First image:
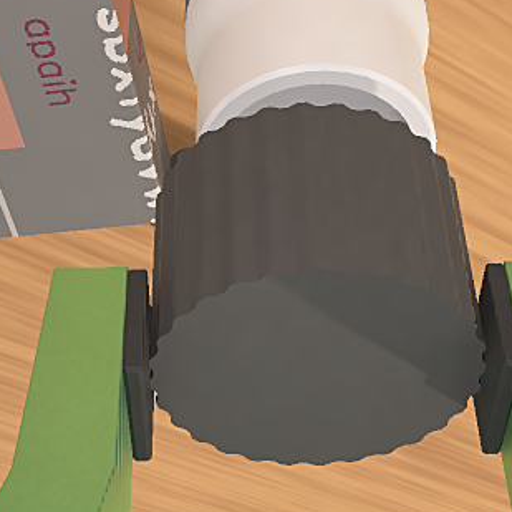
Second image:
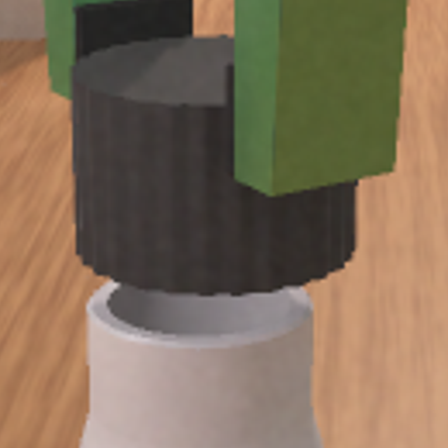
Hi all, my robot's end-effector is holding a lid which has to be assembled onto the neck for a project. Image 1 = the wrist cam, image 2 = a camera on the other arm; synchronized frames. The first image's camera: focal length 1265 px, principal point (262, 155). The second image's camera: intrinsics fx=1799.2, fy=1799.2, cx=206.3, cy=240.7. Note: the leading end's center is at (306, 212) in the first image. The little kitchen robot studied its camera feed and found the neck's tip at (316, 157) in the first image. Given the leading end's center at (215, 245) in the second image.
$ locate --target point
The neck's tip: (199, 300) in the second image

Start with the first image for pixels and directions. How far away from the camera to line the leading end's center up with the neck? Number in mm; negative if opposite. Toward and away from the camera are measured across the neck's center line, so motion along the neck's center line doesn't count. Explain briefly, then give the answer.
The first image: leading end at (306, 212), neck at (316, 157)
The second image: leading end at (215, 245), neck at (199, 300)
Let g be the gap along the axis, d the offset away from the first image's camera, and s the offset to the right in the first image
s ≈ -1.9 mm
In the first image it looks 7.0 mm out along the axis: 0.71 g + 0.7 d + 0.01 s = 7.0
In the second image it looks 2.3 mm across the axis (right is positive): 0.81 d - 0.58 s = 2.3
Solving: g = 8.4 mm, d = 1.5 mm
Answer: -1.5
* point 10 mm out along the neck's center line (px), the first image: (321, 212)
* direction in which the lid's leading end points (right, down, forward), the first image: [-0.03, -0.71, 0.70]
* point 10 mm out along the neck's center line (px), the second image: (199, 234)
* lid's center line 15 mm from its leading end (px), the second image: (215, 142)
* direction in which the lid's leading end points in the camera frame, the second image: [0.01, 0.94, 0.33]
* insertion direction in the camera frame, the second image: [0.01, 0.94, 0.33]
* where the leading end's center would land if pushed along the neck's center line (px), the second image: (216, 302)
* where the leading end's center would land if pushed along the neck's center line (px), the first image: (302, 166)

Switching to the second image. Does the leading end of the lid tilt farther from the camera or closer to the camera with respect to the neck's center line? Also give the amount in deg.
0°
